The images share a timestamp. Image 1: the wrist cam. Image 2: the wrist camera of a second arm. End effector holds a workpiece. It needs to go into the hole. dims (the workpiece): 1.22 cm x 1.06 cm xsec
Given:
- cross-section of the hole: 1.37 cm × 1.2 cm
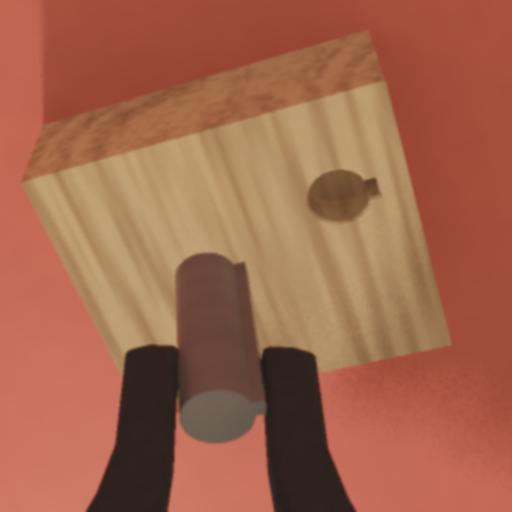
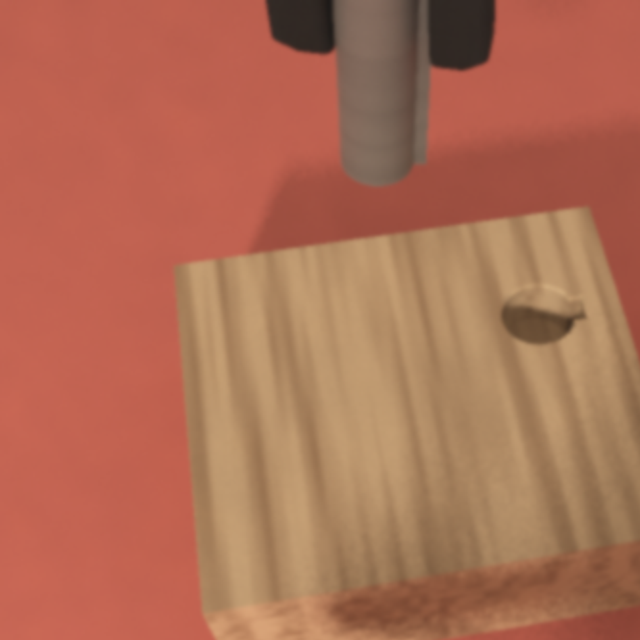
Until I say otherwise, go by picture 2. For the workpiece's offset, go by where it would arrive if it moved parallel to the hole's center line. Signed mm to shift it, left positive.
-24.4 mm
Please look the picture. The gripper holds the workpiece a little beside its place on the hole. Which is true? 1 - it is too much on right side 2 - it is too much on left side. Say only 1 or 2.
2
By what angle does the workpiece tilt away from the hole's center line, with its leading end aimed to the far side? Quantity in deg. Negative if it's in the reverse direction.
1
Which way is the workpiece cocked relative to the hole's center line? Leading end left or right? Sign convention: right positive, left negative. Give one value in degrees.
-4
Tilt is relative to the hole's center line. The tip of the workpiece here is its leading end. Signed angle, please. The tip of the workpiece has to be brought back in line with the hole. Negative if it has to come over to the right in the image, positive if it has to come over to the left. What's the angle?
-4°
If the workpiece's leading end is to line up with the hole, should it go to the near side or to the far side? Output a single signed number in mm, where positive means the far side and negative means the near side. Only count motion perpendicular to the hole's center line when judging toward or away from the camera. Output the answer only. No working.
-5.2
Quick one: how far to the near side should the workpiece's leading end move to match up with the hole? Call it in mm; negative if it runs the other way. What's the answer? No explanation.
5.2
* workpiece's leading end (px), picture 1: (206, 277)
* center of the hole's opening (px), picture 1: (339, 197)
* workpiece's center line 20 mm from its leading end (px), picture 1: (213, 364)
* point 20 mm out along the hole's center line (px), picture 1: (351, 260)
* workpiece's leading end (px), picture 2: (376, 159)
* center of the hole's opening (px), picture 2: (538, 313)
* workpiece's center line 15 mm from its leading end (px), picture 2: (376, 68)
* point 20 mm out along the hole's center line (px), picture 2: (545, 222)
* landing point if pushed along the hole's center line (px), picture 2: (390, 290)
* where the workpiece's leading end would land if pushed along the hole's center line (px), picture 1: (210, 188)
